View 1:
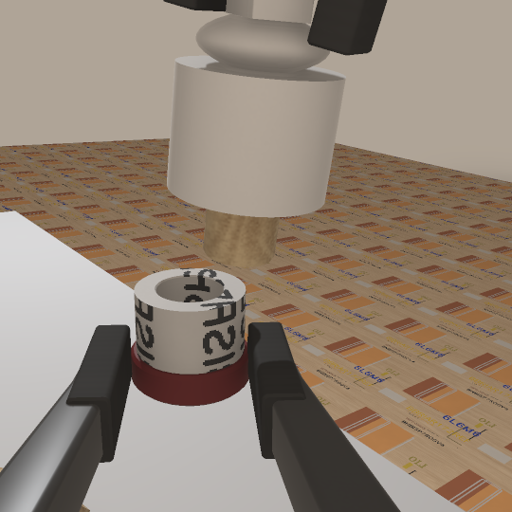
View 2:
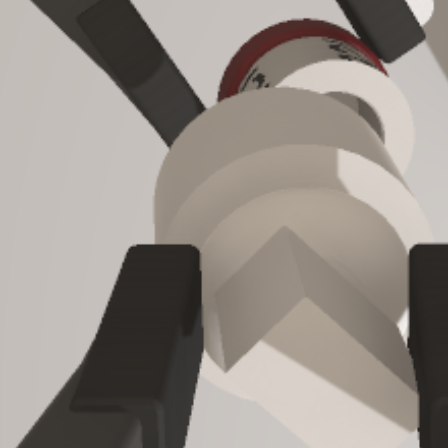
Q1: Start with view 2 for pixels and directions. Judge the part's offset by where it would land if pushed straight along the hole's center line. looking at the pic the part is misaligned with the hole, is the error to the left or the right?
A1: to the left

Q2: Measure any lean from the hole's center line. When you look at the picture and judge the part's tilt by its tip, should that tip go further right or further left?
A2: The tip should go further left.

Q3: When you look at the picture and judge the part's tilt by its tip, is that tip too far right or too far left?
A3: The tip is too far right.
